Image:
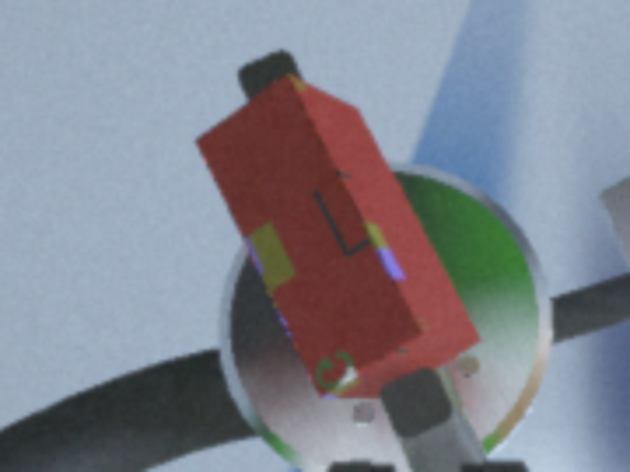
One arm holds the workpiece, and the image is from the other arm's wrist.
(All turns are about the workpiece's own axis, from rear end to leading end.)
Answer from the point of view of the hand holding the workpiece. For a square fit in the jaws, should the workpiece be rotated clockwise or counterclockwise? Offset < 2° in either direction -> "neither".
counterclockwise

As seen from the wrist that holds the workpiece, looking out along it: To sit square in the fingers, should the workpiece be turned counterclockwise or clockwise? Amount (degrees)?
4° counterclockwise

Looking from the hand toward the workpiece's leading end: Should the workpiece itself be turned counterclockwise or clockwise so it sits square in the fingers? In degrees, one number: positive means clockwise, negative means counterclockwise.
-4
